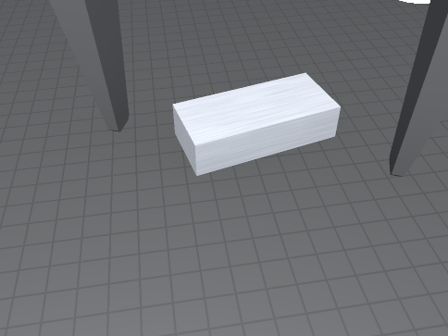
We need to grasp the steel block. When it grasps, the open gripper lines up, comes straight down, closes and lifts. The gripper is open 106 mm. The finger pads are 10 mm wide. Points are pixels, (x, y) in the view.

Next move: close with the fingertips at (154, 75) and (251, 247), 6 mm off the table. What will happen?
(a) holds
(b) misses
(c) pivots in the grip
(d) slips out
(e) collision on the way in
a
